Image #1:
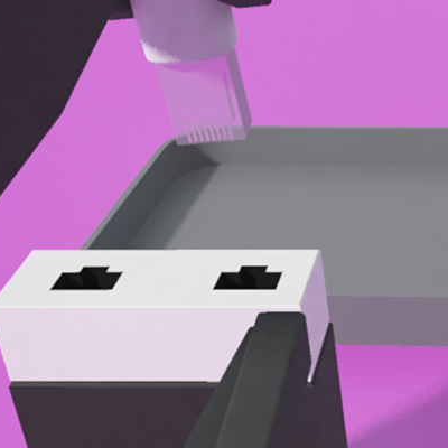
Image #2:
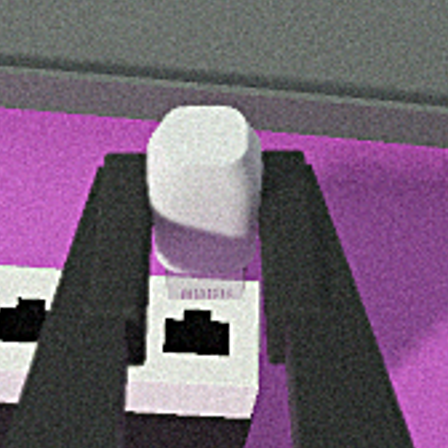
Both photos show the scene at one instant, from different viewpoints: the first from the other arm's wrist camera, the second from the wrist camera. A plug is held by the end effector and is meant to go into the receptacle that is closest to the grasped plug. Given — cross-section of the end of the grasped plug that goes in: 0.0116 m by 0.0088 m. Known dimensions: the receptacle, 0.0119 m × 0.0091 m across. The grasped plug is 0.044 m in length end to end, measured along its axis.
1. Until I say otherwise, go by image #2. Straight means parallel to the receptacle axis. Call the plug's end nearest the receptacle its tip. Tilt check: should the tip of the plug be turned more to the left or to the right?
left
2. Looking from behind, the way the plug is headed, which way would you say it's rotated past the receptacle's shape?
Counterclockwise.
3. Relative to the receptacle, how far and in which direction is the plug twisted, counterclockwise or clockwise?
It's twisted 3° counterclockwise.
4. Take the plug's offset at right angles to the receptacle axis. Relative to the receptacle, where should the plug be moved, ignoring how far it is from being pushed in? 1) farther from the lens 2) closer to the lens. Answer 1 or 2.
1
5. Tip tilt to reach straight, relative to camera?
4° toward the camera.
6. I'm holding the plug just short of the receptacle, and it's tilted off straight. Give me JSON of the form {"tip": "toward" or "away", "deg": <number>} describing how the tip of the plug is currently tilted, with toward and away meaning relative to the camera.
{"tip": "away", "deg": 4}
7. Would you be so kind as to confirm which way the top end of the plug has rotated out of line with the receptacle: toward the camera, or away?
Toward
